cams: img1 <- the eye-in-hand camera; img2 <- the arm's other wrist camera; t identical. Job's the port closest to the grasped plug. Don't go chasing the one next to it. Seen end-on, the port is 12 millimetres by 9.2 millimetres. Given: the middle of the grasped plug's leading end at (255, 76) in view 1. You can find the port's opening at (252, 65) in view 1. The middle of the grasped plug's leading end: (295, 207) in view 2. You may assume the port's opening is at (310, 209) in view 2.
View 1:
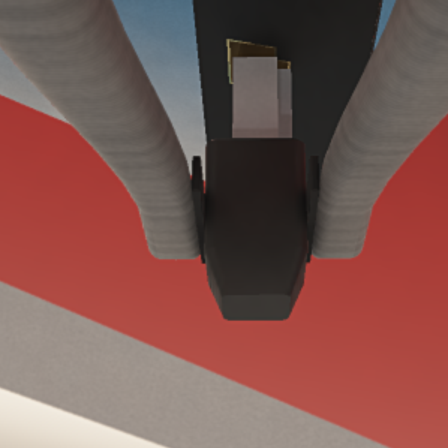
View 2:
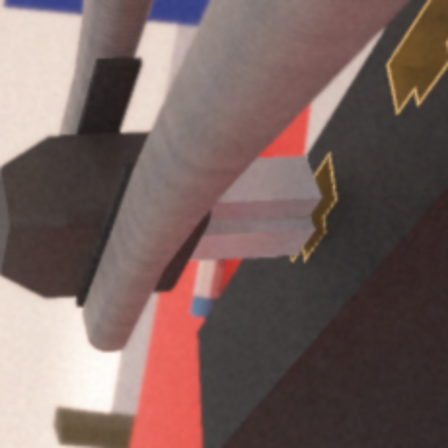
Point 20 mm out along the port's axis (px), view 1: (225, 178)
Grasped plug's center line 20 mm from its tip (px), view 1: (255, 193)
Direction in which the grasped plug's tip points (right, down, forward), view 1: [-0.01, -0.93, 0.38]
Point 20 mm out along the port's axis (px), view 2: (154, 192)
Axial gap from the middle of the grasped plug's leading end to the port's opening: 2.5 mm
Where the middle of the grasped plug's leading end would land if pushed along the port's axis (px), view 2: (315, 209)
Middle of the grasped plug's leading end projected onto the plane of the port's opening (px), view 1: (258, 62)
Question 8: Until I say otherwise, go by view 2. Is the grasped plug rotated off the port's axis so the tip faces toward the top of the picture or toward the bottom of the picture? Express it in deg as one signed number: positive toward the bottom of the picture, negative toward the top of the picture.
-8
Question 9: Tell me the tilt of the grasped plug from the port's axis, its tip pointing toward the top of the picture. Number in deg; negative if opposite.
8
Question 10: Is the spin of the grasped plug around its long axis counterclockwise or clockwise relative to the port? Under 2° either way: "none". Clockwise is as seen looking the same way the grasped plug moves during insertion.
none
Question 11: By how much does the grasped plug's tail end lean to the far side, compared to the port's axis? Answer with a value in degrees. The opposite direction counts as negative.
-8
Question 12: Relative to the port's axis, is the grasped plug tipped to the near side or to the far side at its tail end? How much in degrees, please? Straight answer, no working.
Near side, 8°
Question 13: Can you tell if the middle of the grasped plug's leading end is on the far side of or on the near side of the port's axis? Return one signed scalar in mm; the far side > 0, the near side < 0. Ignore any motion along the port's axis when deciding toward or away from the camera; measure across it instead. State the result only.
-1.5
